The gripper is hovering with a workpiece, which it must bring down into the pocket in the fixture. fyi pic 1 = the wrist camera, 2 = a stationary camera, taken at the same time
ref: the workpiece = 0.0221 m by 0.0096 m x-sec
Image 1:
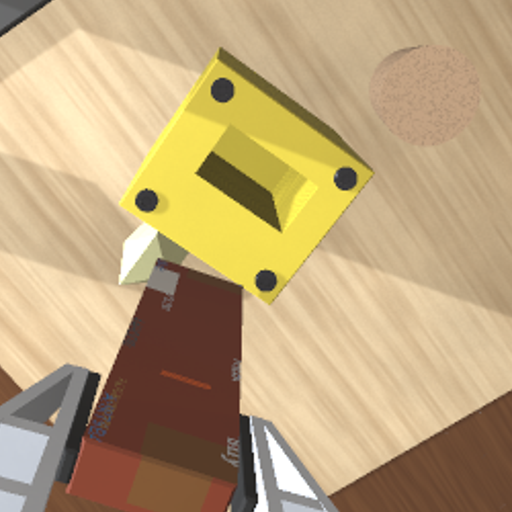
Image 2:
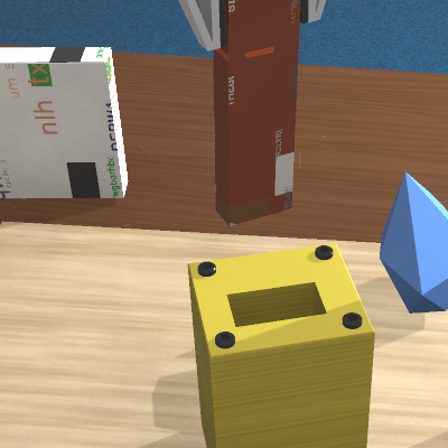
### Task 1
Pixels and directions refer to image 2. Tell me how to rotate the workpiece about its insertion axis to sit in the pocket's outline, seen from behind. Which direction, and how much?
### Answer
Clockwise, 16.7 degrees
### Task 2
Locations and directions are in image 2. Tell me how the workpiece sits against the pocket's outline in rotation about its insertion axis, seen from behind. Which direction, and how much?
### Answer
Counterclockwise, 16.7 degrees
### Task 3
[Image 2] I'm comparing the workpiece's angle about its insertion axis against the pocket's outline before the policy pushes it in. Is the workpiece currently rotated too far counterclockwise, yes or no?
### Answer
Yes.
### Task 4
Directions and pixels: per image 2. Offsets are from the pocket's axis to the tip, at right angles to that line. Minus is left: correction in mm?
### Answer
6.3 mm
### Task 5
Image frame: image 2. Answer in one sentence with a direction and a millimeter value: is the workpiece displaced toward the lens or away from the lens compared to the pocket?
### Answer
It is displaced 27.9 mm away from the lens.
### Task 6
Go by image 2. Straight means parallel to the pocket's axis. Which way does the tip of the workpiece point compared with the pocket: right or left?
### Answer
Left
